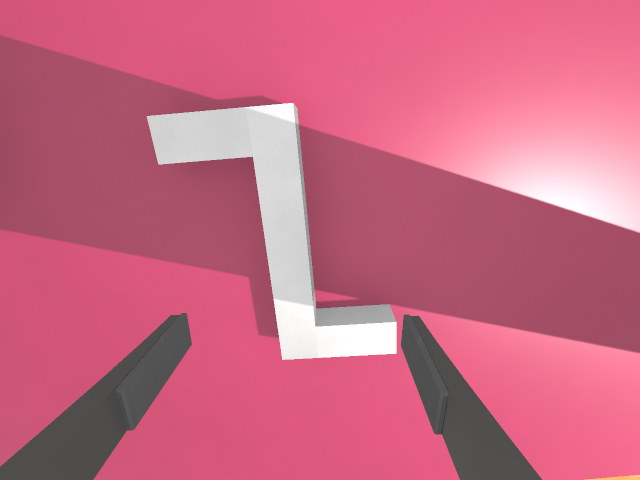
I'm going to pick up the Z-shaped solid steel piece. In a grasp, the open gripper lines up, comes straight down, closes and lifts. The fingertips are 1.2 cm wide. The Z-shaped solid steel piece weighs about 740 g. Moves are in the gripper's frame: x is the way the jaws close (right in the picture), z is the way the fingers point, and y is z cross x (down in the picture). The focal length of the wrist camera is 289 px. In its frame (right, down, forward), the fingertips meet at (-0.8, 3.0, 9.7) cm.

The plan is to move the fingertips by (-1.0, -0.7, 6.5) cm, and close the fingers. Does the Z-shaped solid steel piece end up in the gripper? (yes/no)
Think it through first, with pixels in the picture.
Open fingertips: (223, 245) and (354, 245)
Their height above the table: 1.3 cm
Way in: clear.
The fingers overlap it by 0.6 cm from their tips.
Width at the pads: 2.1 cm
Once gripped, the pads press on it head-on.
Weight: about 740 g
Center of mass: (289, 243), 0.0 cm horizontally from the middle of where it's gripped
The pads can hold that.
Answer: yes

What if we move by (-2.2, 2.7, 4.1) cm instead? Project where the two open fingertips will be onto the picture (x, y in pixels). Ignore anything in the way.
(190, 325) and (331, 326)

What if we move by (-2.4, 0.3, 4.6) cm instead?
(183, 278) and (327, 278)

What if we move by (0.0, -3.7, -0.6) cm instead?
(162, 228) and (418, 228)

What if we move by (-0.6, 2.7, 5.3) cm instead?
(228, 312) and (360, 313)

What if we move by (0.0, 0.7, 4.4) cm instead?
(232, 287) and (377, 288)

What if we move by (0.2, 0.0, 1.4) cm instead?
(213, 306) and (398, 307)

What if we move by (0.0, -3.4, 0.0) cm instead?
(173, 230) and (411, 230)

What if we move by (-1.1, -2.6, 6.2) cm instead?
(214, 212) and (353, 212)
